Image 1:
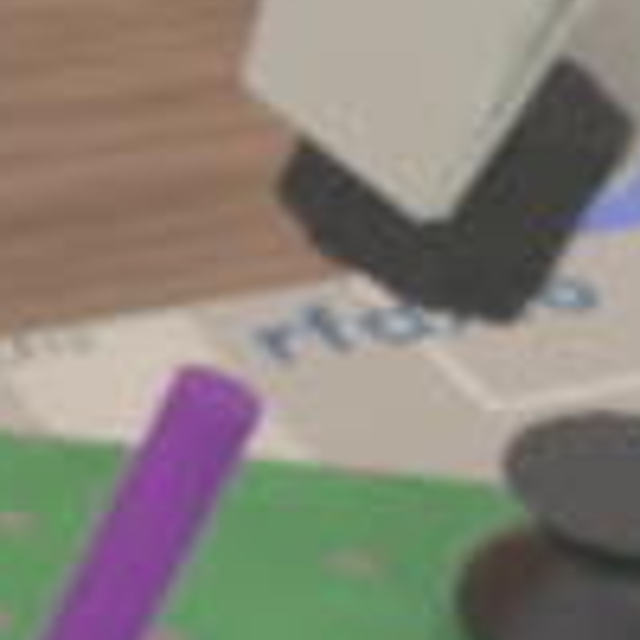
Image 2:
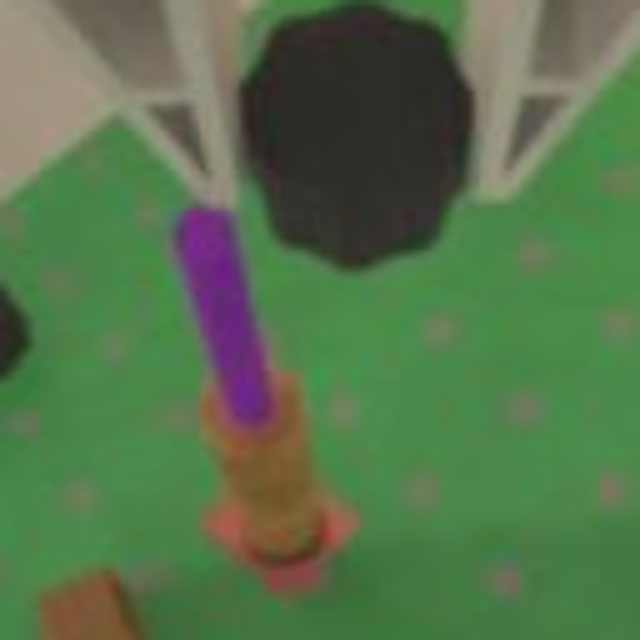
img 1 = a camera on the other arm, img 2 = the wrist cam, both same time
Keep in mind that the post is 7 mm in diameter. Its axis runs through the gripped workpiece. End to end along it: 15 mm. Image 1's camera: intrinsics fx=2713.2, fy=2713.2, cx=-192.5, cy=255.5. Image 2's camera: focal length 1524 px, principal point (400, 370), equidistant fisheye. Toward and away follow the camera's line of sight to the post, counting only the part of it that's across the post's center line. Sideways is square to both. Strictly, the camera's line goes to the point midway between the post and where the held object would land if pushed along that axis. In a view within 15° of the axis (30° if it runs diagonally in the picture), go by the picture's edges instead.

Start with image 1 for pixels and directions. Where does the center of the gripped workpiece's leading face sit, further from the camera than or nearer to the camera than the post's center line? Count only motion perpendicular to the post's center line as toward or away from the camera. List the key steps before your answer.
Image 1: leading end at (404, 244), post at (219, 393)
Image 2: leading end at (358, 174), post at (203, 232)
Let g be the gap along the axis, d the offset away from image 1's camera, and s the offset to the right in image 1
s ≈ 6.7 mm
In image 1 it looks 15.9 mm out along the axis: 0.89 g + 0.45 d - 0.01 s = 15.9
In image 2 it looks 15.9 mm across the axis (right is positive): 0.97 d + 0.23 s = 15.9
Solving: g = 10.5 mm, d = 14.8 mm
Final answer: Further
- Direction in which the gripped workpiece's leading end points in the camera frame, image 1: [-0.34, 0.82, 0.46]
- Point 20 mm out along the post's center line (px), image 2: (179, 142)
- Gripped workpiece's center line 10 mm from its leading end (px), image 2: (356, 125)
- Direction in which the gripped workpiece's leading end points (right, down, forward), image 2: [-0.01, 0.33, 0.94]
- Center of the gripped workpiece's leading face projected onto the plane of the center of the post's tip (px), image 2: (359, 220)
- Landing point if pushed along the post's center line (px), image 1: (342, 358)

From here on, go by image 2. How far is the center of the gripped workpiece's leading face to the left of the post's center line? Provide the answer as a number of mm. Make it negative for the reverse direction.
-16.1

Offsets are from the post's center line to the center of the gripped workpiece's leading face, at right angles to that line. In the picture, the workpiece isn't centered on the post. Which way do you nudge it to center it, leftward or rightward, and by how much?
Leftward, 16.1 mm
